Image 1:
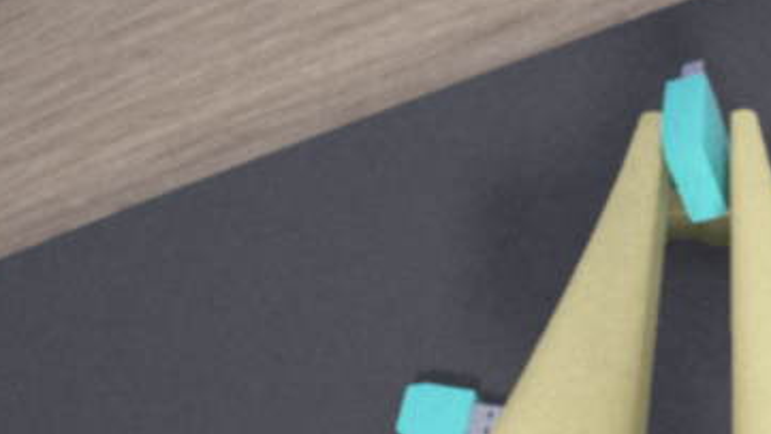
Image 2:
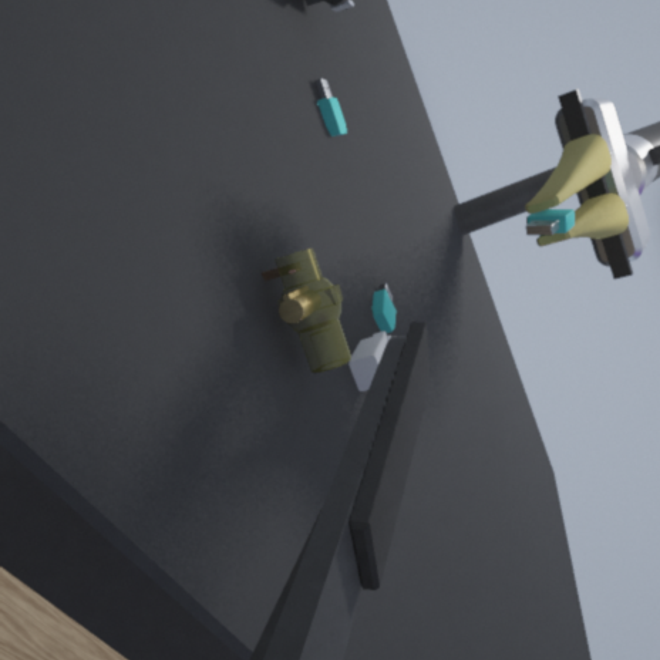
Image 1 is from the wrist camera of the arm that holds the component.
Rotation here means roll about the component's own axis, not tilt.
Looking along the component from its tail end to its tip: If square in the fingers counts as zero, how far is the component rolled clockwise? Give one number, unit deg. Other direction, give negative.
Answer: -15.4
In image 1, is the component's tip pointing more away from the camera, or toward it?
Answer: away
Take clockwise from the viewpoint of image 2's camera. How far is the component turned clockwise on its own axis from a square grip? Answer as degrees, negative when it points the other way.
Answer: 15.4
